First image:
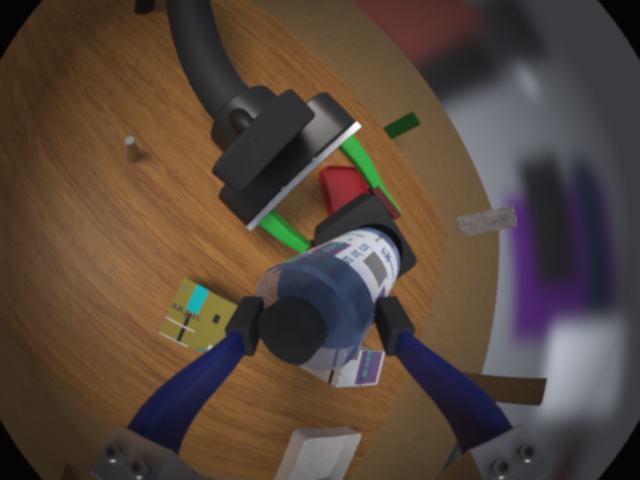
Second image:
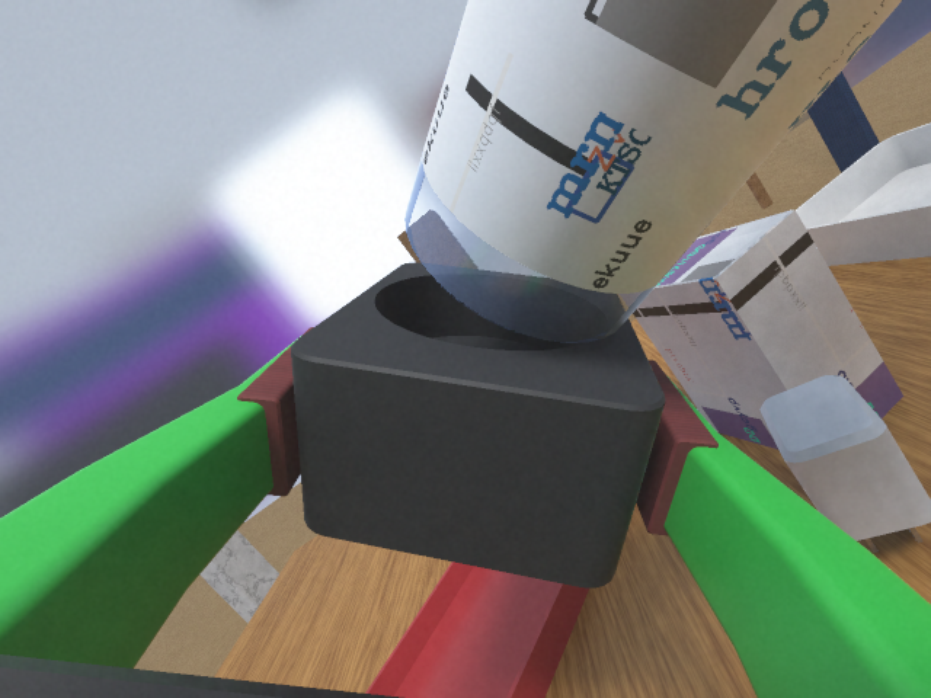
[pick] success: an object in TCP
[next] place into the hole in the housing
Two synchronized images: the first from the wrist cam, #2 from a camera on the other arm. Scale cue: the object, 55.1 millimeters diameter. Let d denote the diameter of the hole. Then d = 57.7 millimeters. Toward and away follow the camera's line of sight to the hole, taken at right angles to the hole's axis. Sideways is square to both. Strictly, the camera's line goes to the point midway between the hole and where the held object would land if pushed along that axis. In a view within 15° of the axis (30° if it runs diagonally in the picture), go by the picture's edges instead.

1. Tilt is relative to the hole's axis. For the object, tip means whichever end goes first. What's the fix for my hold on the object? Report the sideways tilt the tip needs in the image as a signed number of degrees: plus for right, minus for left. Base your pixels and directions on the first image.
-21°
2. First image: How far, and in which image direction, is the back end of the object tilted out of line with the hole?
21° to the left
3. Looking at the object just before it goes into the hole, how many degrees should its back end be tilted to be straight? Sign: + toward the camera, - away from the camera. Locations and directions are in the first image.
-19°
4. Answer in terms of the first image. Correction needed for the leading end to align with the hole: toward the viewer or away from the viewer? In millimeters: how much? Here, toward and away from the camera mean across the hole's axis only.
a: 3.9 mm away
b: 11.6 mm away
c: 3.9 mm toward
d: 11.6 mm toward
a
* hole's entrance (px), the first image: (372, 255)
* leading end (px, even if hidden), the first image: (367, 261)
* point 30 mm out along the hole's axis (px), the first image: (380, 269)
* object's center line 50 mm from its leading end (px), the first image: (344, 282)
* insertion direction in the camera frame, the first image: [0.00, -0.28, 0.96]
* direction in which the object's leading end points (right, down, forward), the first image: [0.46, -0.19, 0.87]
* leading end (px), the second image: (519, 257)
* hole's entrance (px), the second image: (491, 303)
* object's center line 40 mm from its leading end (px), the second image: (619, 75)
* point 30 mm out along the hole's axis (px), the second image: (504, 177)
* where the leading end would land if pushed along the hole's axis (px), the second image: (512, 312)
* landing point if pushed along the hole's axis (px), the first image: (364, 255)
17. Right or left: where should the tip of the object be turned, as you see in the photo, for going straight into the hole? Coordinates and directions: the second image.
right
